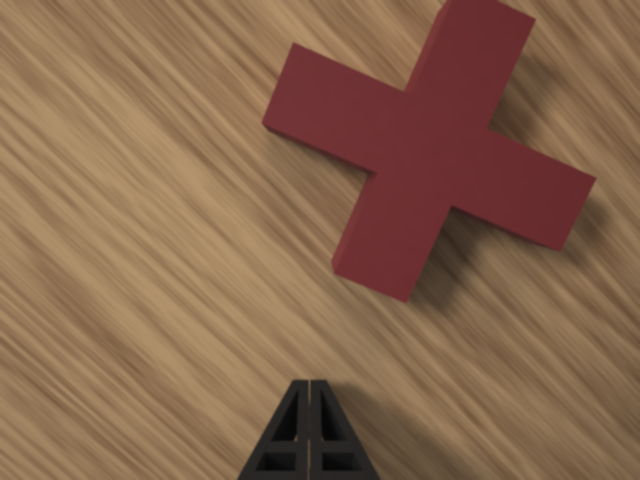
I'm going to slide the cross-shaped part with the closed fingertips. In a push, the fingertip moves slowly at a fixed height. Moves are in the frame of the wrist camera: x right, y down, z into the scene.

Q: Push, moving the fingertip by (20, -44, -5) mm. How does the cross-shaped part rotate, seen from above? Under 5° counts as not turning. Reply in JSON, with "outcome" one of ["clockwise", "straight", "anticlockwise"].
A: {"outcome": "straight"}

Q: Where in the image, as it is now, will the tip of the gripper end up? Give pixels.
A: (383, 240)

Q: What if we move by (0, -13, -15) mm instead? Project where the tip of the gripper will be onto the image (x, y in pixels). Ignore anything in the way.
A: (307, 368)
